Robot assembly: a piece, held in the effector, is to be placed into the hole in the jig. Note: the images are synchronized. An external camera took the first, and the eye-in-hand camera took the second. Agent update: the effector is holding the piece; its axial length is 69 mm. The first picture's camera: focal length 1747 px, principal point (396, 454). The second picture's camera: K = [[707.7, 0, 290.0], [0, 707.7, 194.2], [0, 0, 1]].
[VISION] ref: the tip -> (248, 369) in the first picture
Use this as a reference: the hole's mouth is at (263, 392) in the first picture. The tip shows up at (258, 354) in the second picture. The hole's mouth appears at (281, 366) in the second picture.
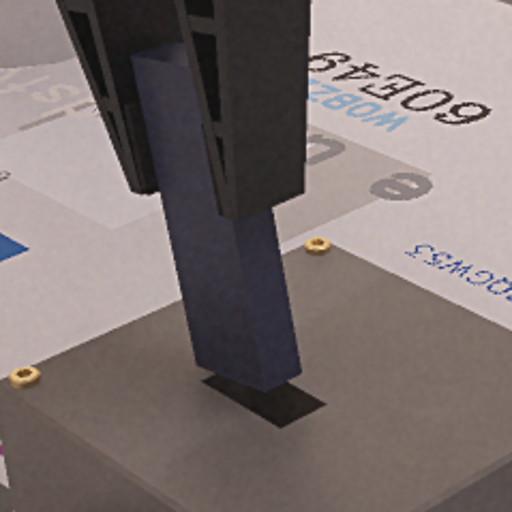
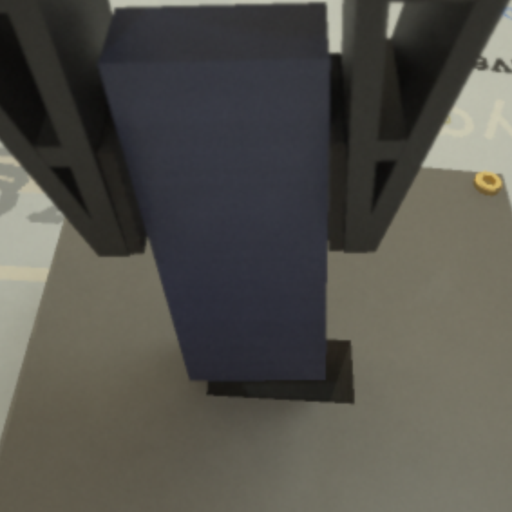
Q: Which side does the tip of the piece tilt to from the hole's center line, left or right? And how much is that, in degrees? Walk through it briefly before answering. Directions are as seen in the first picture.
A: Tip at (248, 369)
50 mm back along its center line: (204, 146)
If it were straight, that would be at (230, 153)
The difference has a component of 25.3 px left
At about 5.07 px/mm, that's 25.3 / 5.07 = 5.0 mm
Its rear end leans asin(5.0 / 50) = 6° that way, so its tip points right
Answer: right, 6 degrees
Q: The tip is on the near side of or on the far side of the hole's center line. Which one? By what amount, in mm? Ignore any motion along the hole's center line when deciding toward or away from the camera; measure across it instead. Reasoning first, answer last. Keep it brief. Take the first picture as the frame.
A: The first picture: tip at (248, 369), hole at (263, 392)
The second picture: tip at (258, 354), hole at (281, 366)
Let g be the gap along the axis, d the offset away from the first picture's camera, and s the offset to the right in the first picture
s ≈ -2.7 mm
In the first picture it looks 5.2 mm out along the axis: 0.85 g + 0.53 d = 5.2
In the second picture it looks -4.6 mm across the axis (right is positive): -0.89 d + 0.45 s = -4.6
Solving: g = 3.7 mm, d = 3.8 mm
Answer: far side, 3.8 mm
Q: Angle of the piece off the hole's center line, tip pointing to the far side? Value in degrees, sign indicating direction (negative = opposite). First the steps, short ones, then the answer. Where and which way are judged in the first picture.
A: Tip at (248, 369)
50 mm back along its center line: (204, 146)
If it were straight, that would be at (230, 153)
The difference has a component of 11.9 px to the far side
At about 2.1 px/mm, that's 11.9 / 2.1 = 5.7 mm
Its rear end leans asin(5.7 / 50) = 7° that way, so its tip points to the near side
Answer: -7
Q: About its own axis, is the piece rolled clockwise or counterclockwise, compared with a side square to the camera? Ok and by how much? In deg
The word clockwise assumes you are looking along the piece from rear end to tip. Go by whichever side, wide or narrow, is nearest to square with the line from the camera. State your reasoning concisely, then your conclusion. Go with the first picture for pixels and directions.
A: Across its tip, its midline runs from (230, 378) to (267, 360)
Square to the camera, that would run from (224, 374) to (272, 365)
So it's rolled about 34° counterclockwise
Answer: counterclockwise, 34 degrees
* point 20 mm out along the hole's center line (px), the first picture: (256, 310)
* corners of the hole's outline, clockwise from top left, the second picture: (212, 331), (351, 340), (355, 404), (206, 395)
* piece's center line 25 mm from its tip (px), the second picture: (247, 272)
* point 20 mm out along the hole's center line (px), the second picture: (295, 306)
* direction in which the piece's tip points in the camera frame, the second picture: [0.03, 0.67, 0.74]
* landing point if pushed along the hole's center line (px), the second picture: (256, 364)
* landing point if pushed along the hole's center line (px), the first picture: (249, 384)
